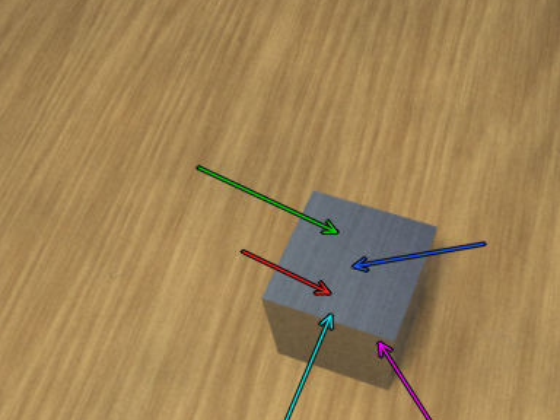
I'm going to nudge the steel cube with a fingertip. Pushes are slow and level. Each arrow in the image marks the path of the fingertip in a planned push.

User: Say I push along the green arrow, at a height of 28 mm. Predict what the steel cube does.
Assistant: It slides, and turns clockwise by about 30° (seen from above).
